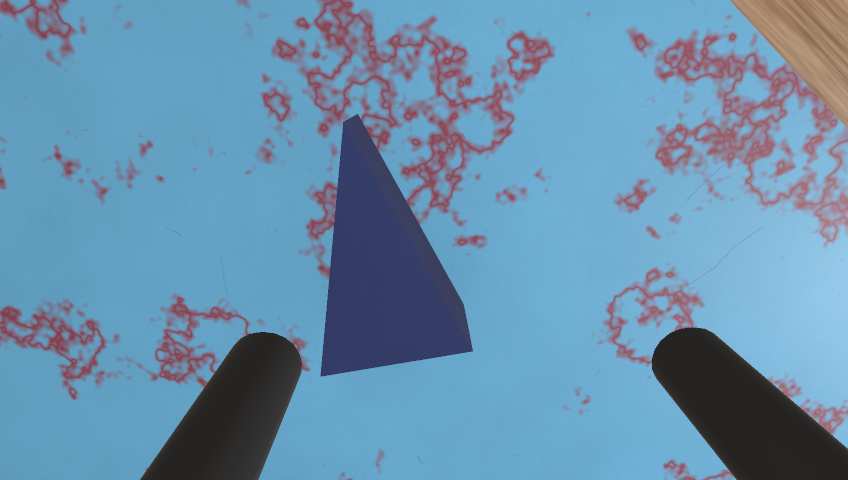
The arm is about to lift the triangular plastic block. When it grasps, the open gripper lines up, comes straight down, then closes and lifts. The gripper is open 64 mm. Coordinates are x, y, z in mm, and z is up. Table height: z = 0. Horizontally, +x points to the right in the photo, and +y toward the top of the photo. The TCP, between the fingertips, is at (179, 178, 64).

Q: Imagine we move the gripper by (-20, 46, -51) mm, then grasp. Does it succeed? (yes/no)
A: no
